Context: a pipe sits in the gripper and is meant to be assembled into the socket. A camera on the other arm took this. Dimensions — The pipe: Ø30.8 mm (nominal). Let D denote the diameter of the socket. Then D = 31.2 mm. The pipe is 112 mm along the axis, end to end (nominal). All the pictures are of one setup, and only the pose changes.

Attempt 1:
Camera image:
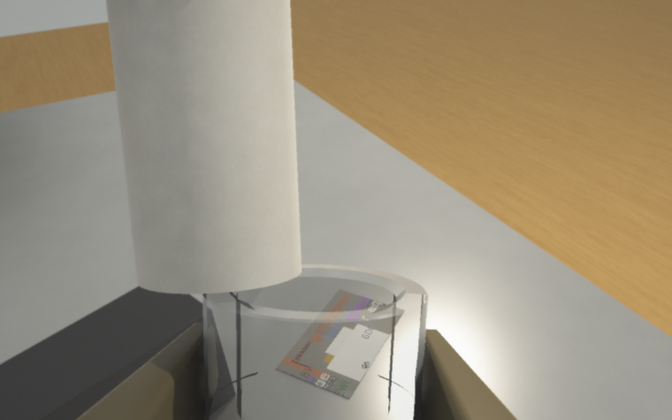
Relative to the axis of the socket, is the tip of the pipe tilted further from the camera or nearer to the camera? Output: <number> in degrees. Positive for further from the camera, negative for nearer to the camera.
-1
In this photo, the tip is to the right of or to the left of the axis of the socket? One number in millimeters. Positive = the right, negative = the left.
-18
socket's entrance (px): [317, 286]
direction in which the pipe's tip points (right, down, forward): [0.02, 0.98, 0.20]

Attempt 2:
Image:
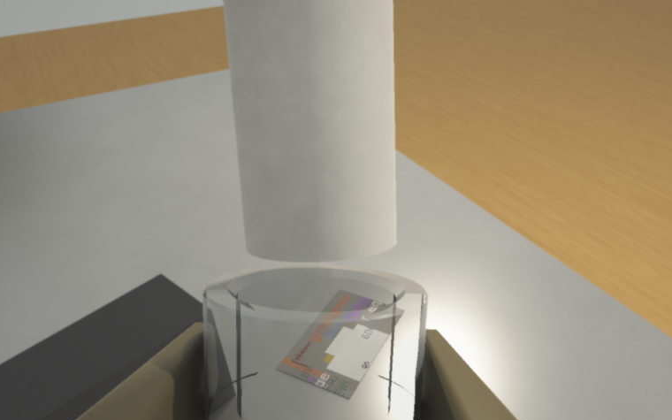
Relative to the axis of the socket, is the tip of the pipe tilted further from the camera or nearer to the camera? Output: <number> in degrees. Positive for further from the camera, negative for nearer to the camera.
3
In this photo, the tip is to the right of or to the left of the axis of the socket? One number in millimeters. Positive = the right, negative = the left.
1
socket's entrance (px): [317, 286]
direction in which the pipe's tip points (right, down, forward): [0.03, 0.97, 0.26]

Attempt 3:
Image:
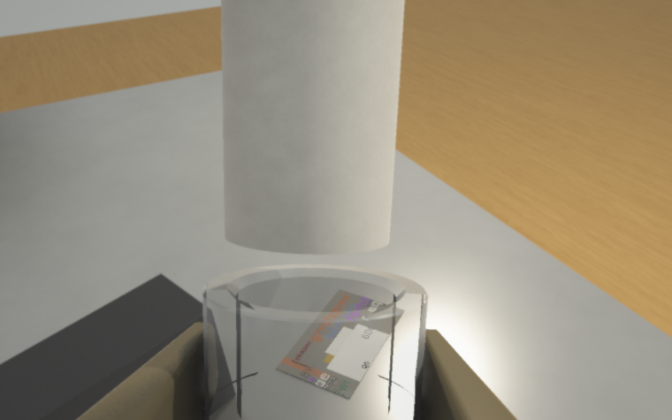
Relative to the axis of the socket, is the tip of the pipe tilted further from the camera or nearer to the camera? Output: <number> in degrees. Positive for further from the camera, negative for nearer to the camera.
2
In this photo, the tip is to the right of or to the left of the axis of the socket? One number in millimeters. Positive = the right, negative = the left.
-2
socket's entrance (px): [317, 286]
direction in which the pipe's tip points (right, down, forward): [-0.05, 0.97, 0.23]

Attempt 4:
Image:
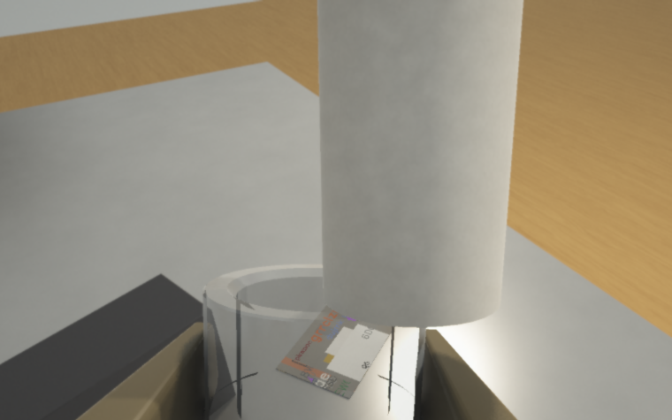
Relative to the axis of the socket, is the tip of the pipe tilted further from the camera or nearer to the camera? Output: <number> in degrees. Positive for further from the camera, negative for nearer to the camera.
3
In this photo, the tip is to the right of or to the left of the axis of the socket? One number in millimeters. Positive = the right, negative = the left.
17
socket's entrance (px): [317, 286]
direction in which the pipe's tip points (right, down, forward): [0.00, 0.97, 0.26]

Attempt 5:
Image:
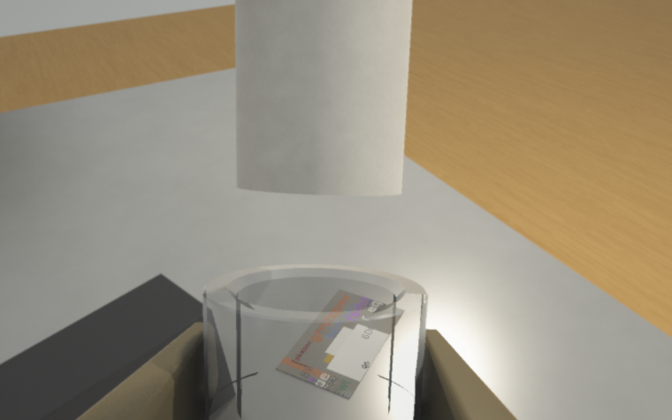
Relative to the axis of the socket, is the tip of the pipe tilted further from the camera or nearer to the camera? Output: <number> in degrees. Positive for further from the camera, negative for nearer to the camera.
0
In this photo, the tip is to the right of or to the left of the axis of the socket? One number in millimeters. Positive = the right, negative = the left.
0
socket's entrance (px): [317, 286]
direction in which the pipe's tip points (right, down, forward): [-0.04, 0.98, 0.20]

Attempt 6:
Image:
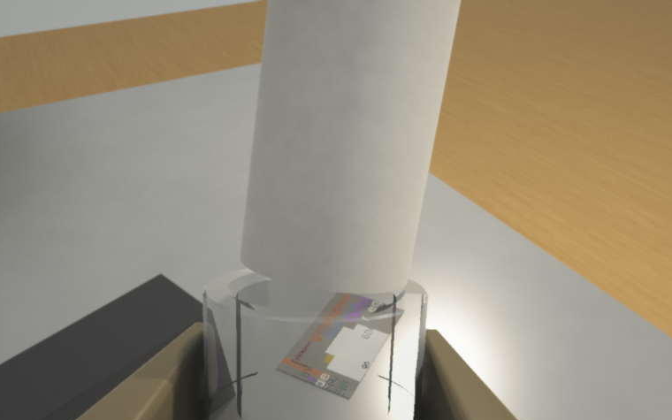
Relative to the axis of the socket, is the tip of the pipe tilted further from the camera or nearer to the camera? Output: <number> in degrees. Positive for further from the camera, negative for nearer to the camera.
2
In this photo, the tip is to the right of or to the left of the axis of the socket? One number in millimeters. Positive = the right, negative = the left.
1
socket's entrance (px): [317, 286]
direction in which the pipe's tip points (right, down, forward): [-0.16, 0.96, 0.23]

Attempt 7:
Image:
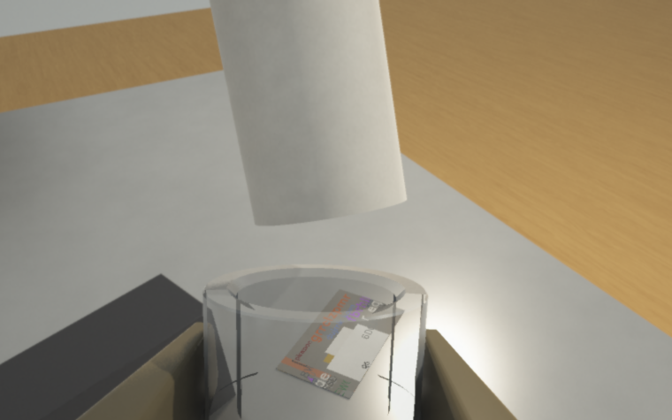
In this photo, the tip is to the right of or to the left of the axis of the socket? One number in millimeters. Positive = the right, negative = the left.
2
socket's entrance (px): [317, 286]
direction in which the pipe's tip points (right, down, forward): [0.16, 0.97, 0.20]

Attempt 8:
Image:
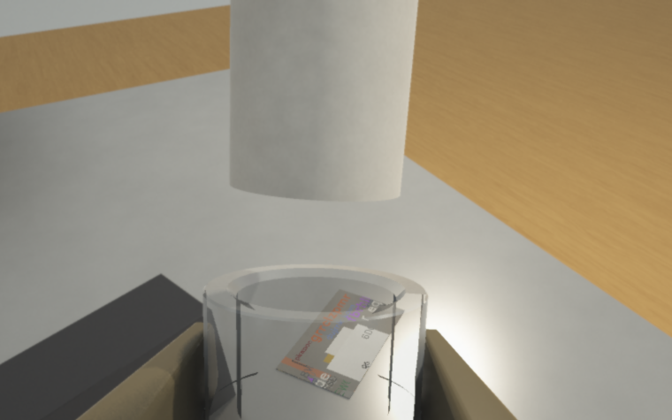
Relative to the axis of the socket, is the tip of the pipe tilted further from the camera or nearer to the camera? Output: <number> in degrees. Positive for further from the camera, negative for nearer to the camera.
4
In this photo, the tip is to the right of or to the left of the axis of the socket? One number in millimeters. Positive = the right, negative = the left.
-1
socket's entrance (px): [317, 286]
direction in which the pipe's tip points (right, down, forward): [-0.07, 0.96, 0.26]
